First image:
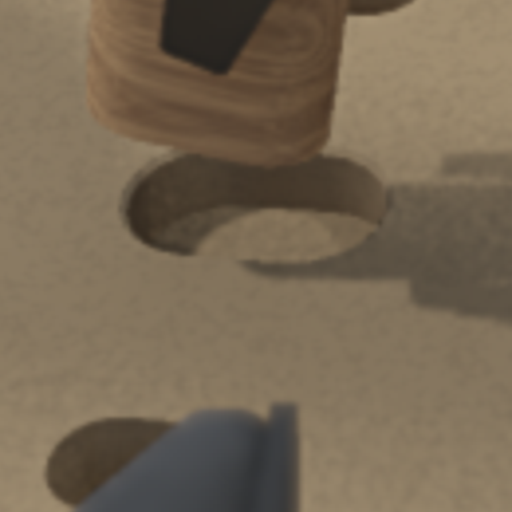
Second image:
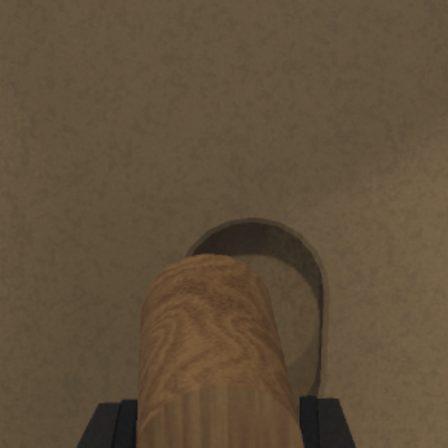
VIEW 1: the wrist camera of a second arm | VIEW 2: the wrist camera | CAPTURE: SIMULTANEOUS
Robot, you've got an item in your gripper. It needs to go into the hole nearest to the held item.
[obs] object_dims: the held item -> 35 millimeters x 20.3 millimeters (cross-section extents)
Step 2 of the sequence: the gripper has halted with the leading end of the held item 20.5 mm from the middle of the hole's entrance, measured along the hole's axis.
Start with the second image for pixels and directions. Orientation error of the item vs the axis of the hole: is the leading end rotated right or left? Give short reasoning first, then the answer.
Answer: Leading end at (207, 358)
20 mm back along its center line: (214, 430)
If it were straight, that would be at (198, 399)
The difference has a component of 16.0 px right
At about 7.27 px/mm, that's 16.0 / 7.27 = 2.2 mm
Its tail end leans asin(2.2 / 20) = 6° that way, so its leading end points left
Final answer: left

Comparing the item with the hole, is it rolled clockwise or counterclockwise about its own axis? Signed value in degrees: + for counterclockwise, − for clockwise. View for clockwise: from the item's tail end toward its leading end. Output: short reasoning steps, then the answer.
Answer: Across its leading end, its midline runs from (142, 362) to (272, 354)
Matched to the hole, that would run from (142, 358) to (272, 357)
So it's rolled about 3° counterclockwise
Final answer: 3

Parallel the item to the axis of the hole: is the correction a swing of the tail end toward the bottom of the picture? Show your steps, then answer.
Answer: Leading end at (207, 358)
20 mm back along its center line: (214, 430)
If it were straight, that would be at (198, 399)
The difference has a component of 31.8 px toward the bottom of the picture
At about 7.21 px/mm, that's 31.8 / 7.21 = 4.4 mm
Its tail end leans asin(4.4 / 20) = 13° that way, so its leading end points toward the top of the picture
Final answer: no

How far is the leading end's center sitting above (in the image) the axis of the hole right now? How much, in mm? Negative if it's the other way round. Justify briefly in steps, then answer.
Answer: Leading end at (207, 358), hole at (250, 336)
Gap along the axis ≈ 20.5 mm
Pushed straight in, it lands at (215, 324)
Its miss has a component of 12.2 px toward the top of the picture
Scale that way ≈ 5.67 px/mm
Offset = 12.2 / 5.67 = 2.2 mm
Final answer: 2.2

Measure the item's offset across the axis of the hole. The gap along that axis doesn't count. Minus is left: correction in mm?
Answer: 6.1 mm

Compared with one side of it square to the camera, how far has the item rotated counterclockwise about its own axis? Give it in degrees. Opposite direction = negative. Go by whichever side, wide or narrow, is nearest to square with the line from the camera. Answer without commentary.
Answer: -3

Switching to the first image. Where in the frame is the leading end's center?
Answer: (208, 113)

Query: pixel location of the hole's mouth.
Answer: (254, 199)

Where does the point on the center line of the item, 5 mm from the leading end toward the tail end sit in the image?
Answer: (211, 83)

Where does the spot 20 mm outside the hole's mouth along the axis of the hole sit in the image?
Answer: (233, 90)

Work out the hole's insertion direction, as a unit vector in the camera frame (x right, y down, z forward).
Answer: [0.10, 0.68, 0.73]

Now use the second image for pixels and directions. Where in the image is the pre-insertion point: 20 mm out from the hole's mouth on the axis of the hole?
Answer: (247, 370)

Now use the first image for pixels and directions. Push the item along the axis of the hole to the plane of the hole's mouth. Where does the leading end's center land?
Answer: (231, 225)

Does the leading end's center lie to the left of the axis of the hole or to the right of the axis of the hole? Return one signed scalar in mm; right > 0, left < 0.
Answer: -4.2
